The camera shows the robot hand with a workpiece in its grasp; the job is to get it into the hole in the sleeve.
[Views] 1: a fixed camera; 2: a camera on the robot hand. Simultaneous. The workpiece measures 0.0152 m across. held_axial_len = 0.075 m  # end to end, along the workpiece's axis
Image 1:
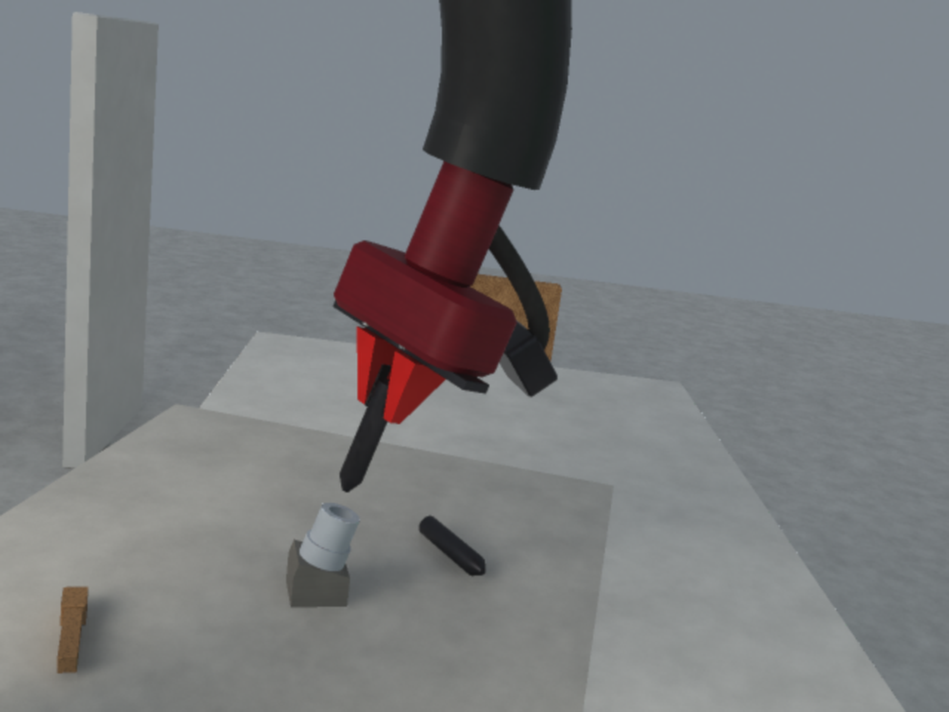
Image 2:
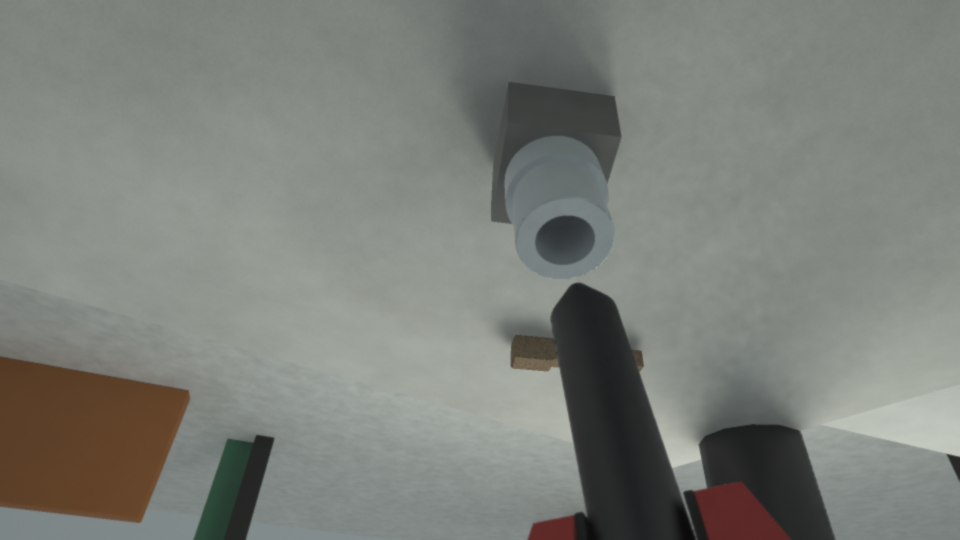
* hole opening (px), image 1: [341, 512]
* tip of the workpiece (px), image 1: [345, 490]
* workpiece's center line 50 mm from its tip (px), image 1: [375, 419]
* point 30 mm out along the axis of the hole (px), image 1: [359, 470]
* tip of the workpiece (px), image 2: [577, 290]
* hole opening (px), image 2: [564, 241]
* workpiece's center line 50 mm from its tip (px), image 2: [627, 484]
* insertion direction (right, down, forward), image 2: [0.01, -0.60, 0.80]
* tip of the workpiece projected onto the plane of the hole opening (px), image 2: [569, 253]
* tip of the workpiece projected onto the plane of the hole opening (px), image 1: [336, 512]
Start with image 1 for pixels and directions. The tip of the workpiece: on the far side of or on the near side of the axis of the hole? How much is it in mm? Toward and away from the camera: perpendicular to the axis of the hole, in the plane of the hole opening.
near side, 3.0 mm
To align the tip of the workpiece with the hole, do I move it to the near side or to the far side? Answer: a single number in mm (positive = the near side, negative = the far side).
-3.0
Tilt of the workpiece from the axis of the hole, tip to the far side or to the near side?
far side
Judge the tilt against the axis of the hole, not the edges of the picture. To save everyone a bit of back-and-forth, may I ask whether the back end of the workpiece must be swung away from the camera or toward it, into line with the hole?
Away
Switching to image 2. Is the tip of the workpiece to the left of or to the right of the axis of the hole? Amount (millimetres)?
right, 0.5 mm
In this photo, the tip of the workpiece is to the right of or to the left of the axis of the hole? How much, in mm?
right, 0.5 mm
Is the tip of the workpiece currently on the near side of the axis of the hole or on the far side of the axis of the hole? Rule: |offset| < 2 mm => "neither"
far side
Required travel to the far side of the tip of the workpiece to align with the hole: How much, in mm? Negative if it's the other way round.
-4.2
